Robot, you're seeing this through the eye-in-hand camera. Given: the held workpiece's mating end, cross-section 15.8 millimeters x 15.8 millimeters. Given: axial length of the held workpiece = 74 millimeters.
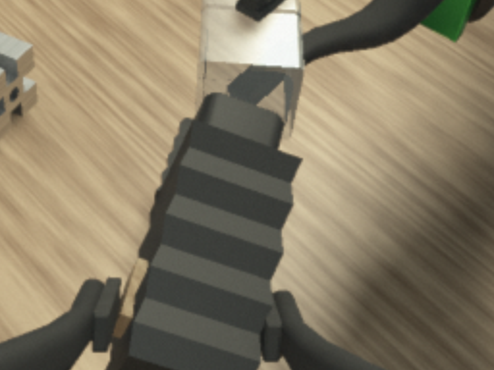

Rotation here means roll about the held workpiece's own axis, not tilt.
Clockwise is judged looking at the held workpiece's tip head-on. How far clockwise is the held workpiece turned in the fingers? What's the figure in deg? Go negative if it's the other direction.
-12.7
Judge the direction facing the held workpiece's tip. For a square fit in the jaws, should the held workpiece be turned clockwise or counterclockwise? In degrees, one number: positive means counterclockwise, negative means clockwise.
-12.7
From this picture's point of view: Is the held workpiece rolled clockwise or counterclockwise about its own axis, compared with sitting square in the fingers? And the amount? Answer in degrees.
clockwise, 12.7°
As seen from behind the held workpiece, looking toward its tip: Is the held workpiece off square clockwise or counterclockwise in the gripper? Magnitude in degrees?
clockwise, 12.7°
